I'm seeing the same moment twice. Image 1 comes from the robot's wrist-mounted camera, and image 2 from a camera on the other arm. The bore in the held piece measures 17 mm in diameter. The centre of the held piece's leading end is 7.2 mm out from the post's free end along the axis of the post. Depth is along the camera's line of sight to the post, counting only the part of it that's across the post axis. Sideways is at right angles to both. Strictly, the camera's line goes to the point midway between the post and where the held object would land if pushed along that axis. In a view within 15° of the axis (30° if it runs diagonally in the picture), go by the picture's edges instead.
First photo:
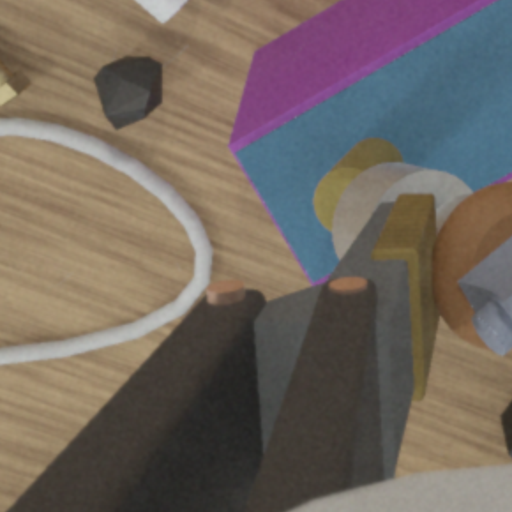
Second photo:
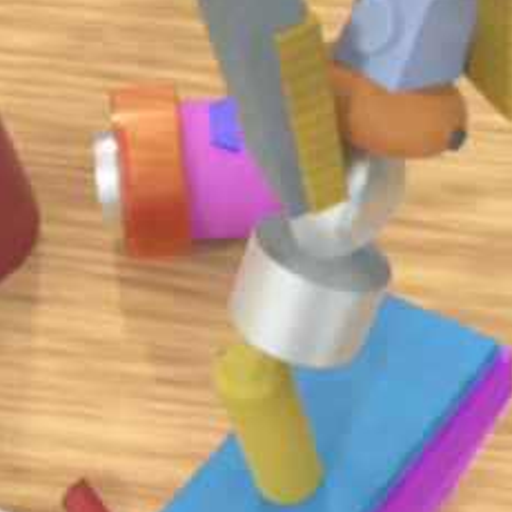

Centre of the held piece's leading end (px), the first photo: (390, 224)
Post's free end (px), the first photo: (347, 204)
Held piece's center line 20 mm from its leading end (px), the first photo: (435, 240)
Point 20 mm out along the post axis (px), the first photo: (329, 228)
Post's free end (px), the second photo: (248, 362)
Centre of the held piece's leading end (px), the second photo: (294, 325)
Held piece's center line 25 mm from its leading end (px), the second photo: (340, 209)
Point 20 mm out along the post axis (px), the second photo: (224, 293)
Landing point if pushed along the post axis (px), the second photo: (300, 349)
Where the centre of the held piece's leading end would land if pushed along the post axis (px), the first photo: (394, 216)
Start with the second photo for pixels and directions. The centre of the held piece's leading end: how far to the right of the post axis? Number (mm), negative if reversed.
+10.6
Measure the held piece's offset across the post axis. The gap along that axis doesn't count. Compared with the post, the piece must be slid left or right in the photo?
Left
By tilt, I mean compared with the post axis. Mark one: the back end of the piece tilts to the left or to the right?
right
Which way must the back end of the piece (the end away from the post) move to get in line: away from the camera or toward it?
Toward it
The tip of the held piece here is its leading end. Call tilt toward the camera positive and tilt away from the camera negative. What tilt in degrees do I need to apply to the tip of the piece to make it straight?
-9.3°
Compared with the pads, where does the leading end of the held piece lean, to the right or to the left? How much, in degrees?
Left, 33.2°
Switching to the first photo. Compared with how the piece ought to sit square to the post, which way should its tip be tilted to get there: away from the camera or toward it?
Toward it
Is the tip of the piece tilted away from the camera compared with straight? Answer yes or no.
yes
